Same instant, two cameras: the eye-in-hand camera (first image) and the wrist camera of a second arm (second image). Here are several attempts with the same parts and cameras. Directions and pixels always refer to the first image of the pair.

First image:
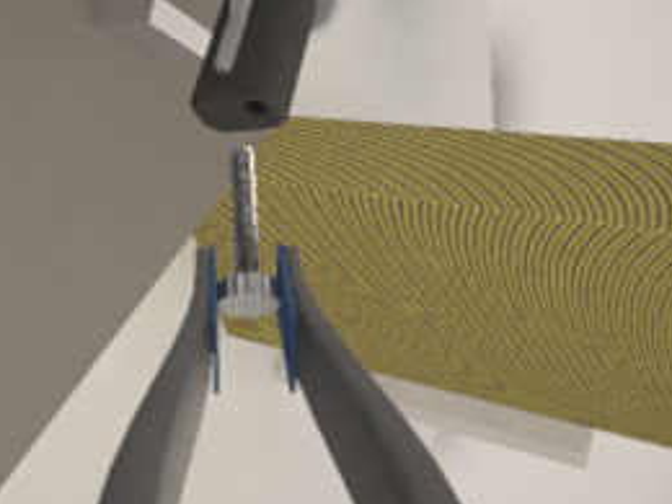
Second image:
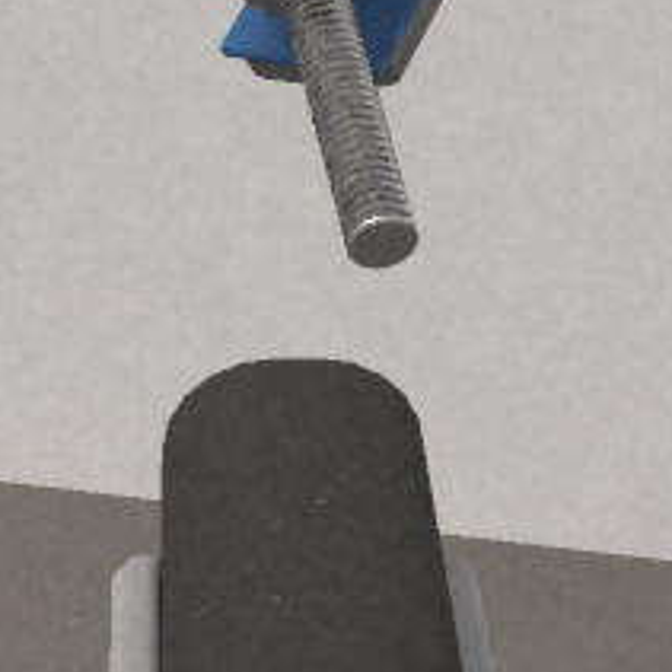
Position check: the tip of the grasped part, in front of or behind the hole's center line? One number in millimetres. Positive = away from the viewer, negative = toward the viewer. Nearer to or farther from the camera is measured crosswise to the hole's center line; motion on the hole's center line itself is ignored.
-7
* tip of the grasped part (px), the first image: (241, 151)
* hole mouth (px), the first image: (256, 108)
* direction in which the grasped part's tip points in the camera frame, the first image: [0.00, -0.88, 0.48]

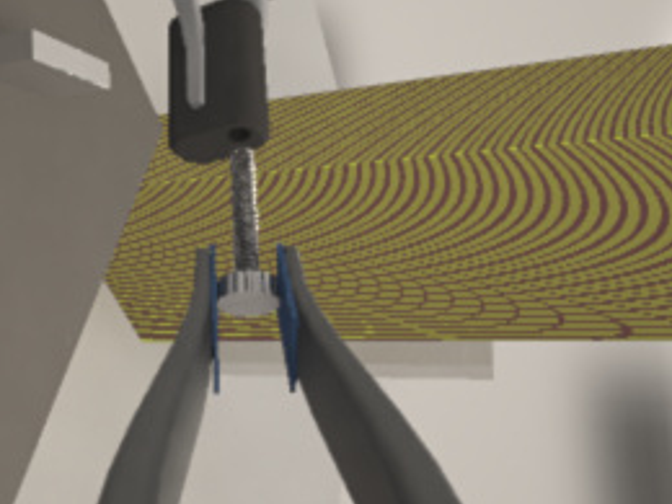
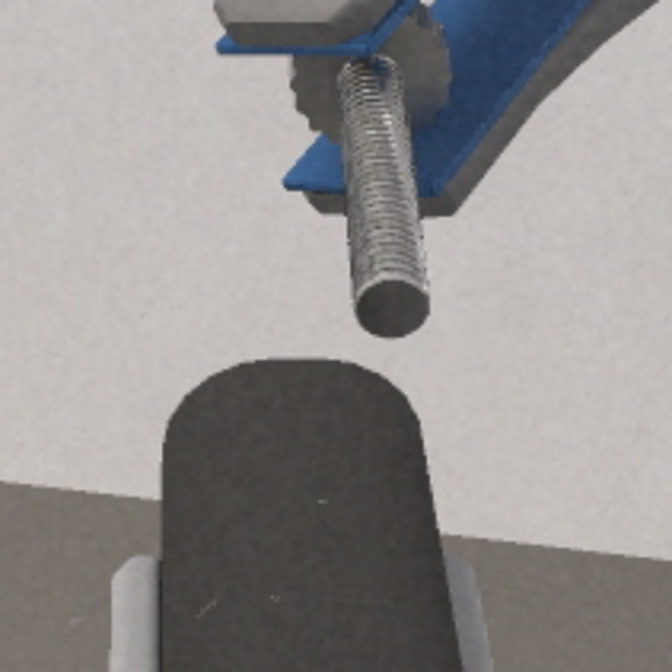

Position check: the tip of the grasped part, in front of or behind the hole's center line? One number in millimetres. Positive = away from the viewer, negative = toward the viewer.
-7
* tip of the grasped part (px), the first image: (241, 154)
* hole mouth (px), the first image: (238, 134)
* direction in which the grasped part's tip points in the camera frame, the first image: [0.01, -0.86, 0.51]

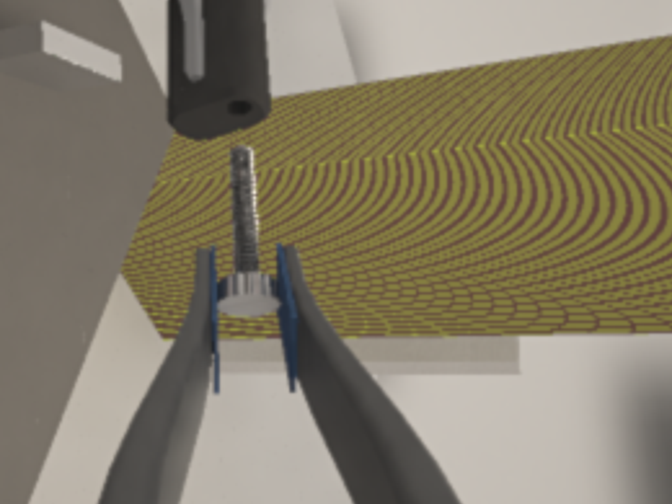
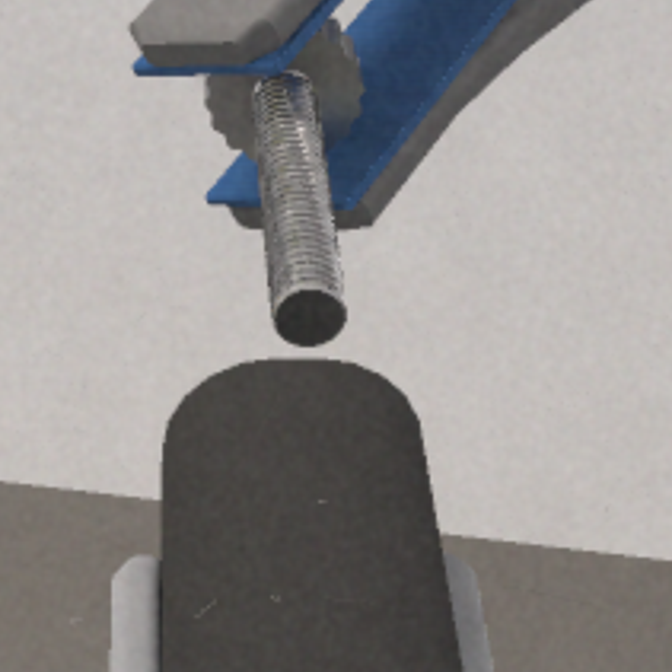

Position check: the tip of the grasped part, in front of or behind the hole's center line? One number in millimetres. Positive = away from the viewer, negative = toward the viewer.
0
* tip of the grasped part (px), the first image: (241, 151)
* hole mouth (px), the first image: (238, 107)
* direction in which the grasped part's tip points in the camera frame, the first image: [0.00, -0.88, 0.48]

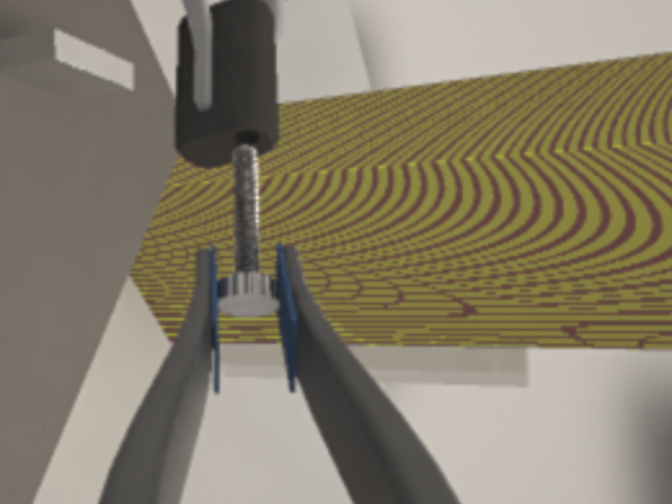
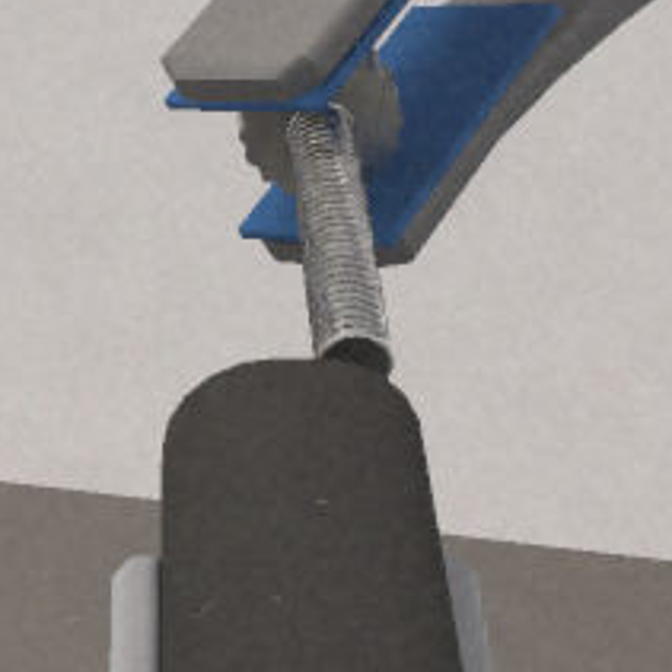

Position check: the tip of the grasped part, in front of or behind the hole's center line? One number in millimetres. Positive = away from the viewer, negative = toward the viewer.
-3
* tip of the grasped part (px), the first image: (244, 151)
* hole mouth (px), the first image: (246, 137)
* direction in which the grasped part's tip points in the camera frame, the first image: [0.03, -0.88, 0.48]

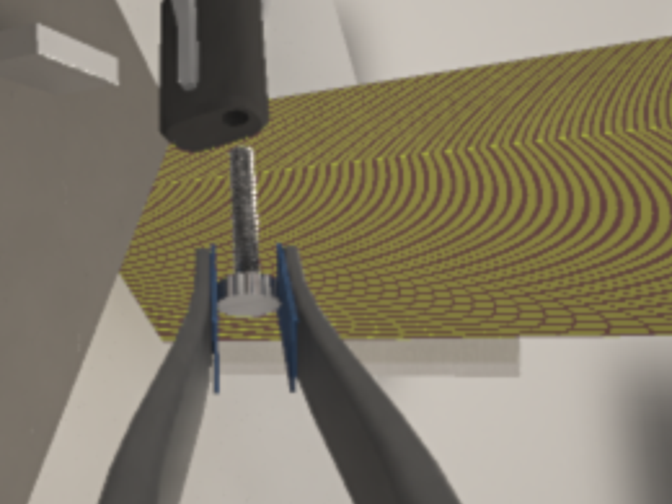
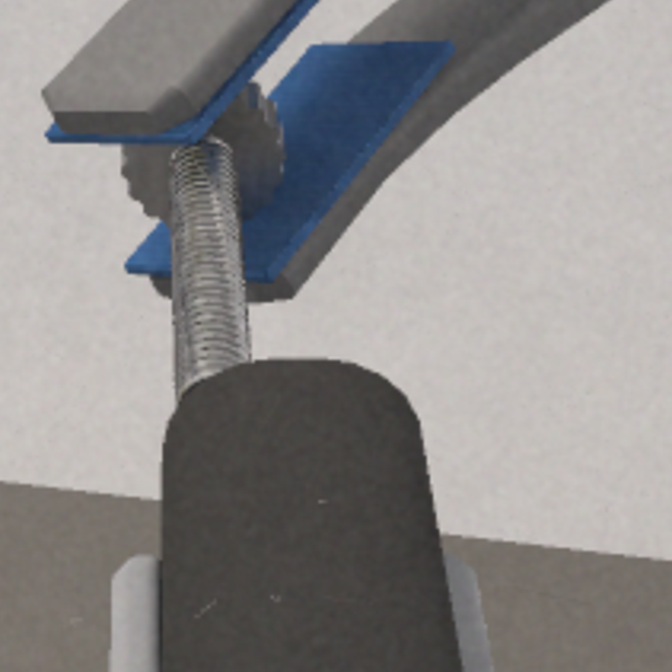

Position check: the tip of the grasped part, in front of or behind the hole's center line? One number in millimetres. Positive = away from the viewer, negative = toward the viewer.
+8
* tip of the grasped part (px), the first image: (241, 151)
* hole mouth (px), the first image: (235, 118)
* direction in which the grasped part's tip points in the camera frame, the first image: [0.00, -0.88, 0.48]
